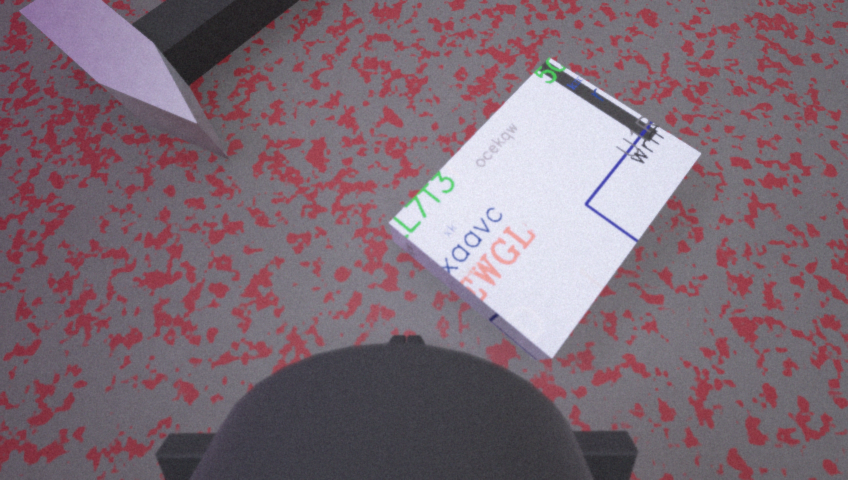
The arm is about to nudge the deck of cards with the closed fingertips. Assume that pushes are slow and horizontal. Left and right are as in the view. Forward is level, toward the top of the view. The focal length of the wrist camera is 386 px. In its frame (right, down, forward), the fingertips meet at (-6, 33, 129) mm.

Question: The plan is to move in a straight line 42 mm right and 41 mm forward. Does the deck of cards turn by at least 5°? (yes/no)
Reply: no

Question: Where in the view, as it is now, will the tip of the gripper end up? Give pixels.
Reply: (521, 224)

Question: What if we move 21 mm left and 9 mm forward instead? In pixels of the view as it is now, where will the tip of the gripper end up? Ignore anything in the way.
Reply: (346, 313)

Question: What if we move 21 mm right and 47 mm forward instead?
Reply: (465, 209)

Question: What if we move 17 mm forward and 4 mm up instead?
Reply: (407, 287)
